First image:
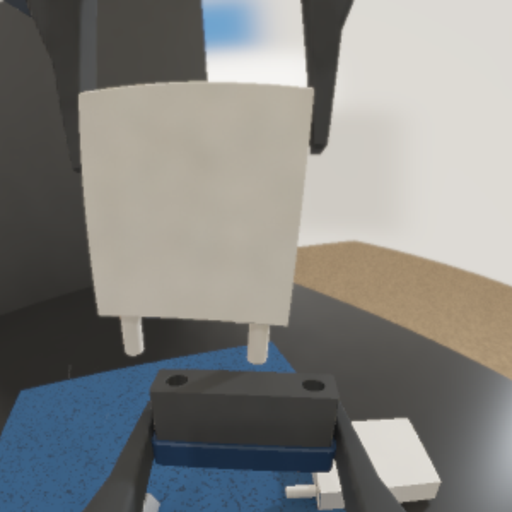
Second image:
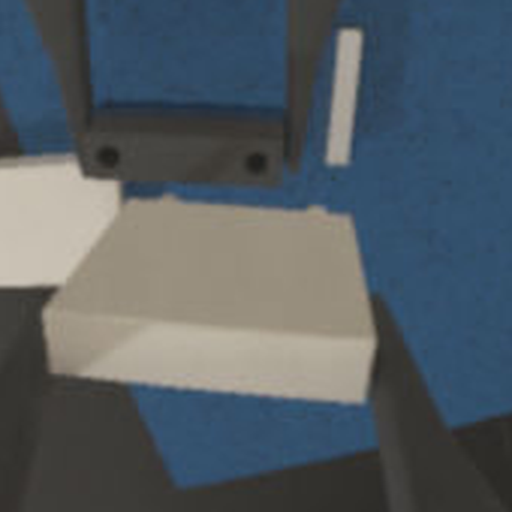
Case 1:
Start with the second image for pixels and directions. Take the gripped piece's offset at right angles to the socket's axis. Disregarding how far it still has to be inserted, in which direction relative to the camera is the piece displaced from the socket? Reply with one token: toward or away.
away
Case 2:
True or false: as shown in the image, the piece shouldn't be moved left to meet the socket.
False
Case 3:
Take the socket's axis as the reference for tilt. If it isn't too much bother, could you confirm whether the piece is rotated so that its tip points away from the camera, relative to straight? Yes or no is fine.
Yes
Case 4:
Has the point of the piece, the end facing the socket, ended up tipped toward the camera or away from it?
Away from it
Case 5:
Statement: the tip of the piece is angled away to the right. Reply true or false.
true
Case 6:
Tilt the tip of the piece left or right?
Left
